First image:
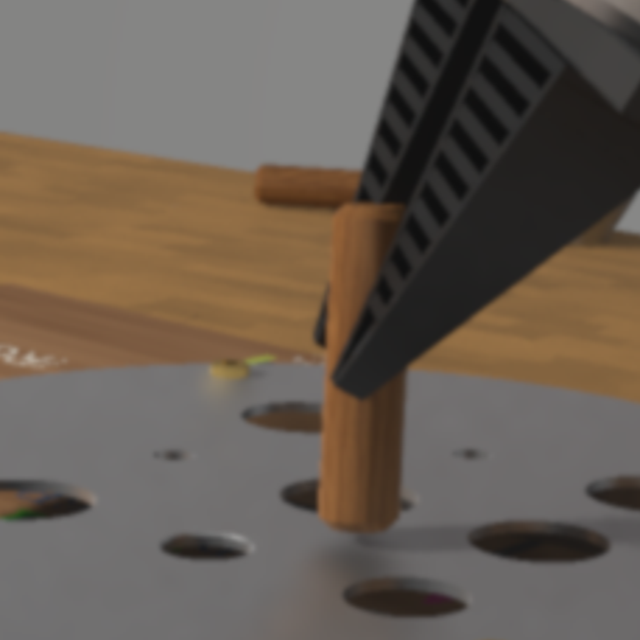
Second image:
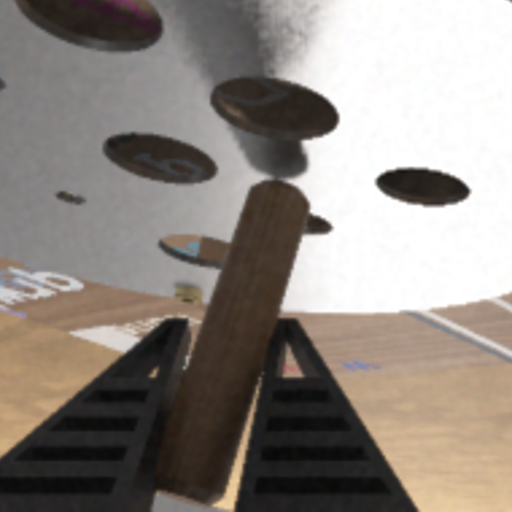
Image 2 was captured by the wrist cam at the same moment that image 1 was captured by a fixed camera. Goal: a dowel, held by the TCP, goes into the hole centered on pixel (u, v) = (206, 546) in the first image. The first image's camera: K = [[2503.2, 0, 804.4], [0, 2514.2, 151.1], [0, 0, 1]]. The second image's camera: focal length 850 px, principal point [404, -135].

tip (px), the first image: [358, 527]
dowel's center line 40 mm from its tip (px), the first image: [374, 211]
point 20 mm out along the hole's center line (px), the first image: [216, 387]
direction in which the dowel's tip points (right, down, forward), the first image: [-0.05, 1.00, 0.02]
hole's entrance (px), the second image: [301, 223]
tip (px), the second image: [283, 190]
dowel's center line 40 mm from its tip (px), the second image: [184, 492]
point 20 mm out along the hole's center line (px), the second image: [277, 349]
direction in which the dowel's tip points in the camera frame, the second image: [0.22, -0.71, 0.67]
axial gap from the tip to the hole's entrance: 1.8 mm
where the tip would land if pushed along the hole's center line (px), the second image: [285, 178]
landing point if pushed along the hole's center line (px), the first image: [357, 541]
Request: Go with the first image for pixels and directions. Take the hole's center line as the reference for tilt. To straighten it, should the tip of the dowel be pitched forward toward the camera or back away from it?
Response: The tip should be pitched back away from the camera.
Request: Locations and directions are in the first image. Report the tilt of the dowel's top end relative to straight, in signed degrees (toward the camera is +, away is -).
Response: -7°
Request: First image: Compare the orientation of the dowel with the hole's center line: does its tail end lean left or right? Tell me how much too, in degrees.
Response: left, 1°
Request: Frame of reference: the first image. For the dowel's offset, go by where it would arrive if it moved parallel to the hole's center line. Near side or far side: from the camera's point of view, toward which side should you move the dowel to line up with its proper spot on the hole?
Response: Near side
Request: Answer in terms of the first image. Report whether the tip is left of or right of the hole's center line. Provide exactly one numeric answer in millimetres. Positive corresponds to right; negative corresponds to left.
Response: +18.5
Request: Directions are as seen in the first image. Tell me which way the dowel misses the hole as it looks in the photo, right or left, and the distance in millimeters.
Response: Right, 18.5 millimeters
